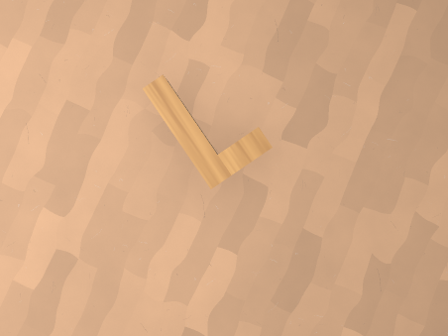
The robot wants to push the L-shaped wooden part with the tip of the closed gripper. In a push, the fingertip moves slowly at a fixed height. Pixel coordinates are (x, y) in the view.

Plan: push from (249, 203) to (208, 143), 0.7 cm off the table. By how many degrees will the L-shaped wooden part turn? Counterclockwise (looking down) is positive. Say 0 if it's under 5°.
0
